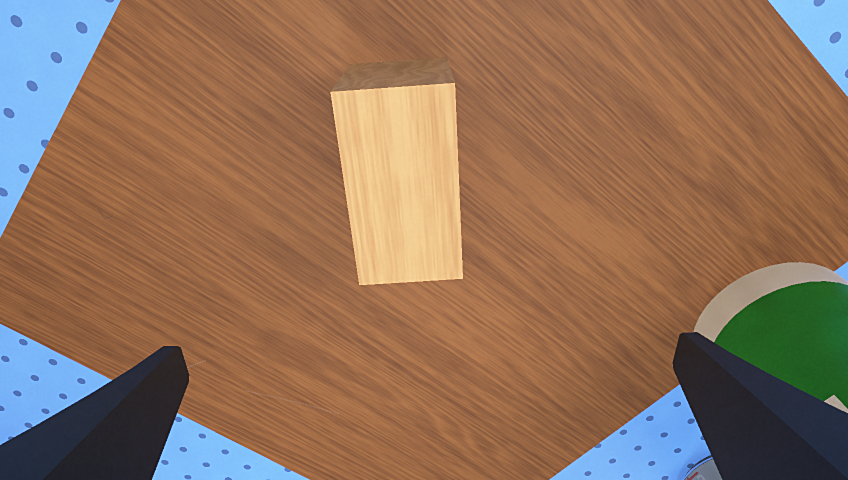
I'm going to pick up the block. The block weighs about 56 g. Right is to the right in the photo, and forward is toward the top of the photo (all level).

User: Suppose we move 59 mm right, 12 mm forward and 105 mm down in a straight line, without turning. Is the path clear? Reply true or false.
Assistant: false
